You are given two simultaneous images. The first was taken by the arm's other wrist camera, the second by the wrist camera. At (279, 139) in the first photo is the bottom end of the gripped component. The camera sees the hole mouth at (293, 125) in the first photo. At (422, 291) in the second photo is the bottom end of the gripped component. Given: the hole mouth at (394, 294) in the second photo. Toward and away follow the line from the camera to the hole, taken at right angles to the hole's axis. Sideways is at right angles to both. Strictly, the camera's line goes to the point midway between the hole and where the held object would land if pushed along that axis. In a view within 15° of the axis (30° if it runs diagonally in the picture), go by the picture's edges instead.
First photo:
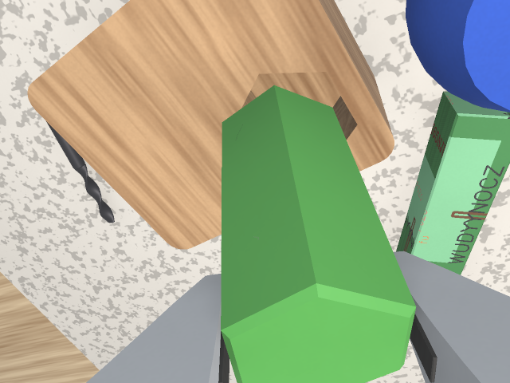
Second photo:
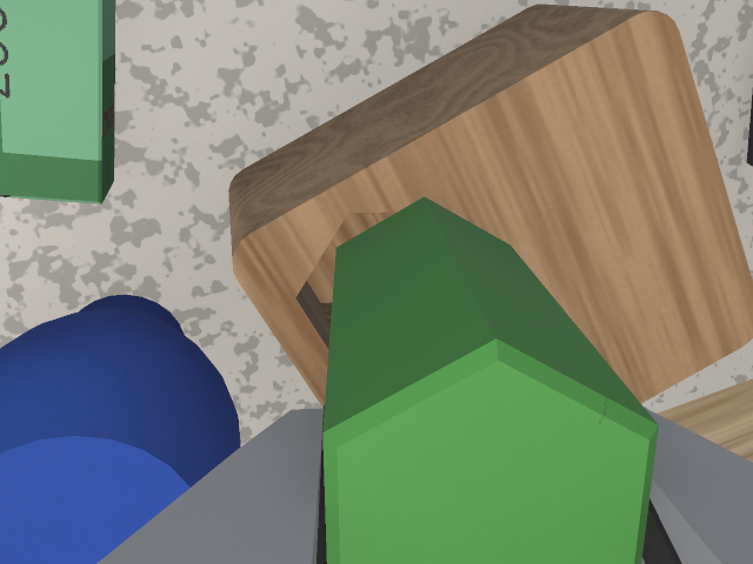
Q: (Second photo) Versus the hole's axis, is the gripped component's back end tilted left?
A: Yes

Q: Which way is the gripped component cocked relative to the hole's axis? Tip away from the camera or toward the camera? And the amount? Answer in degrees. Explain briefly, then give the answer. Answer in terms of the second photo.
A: Tip at (422, 291)
50 mm back along its center line: (468, 448)
If it were straight, that would be at (545, 475)
The difference has a component of 57.3 px toward the camera
At about 7.58 px/mm, that's 57.3 / 7.58 = 7.6 mm
Its back end leans asin(7.6 / 50) = 9° that way, so its tip points away from the camera
So: Away, 9 degrees

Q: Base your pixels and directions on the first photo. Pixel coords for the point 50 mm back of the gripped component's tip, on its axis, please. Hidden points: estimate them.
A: (308, 292)

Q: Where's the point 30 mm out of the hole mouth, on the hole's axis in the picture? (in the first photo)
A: (287, 189)

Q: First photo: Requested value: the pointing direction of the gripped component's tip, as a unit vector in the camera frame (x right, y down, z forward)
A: [-0.06, -0.63, 0.77]

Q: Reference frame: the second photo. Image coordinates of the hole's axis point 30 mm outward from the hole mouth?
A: (444, 380)

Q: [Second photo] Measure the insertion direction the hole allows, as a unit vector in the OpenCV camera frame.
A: [-0.20, -0.37, 0.91]

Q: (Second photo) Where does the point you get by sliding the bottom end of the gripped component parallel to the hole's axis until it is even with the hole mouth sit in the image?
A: (416, 282)

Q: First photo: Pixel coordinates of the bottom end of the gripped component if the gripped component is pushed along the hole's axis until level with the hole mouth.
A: (280, 132)
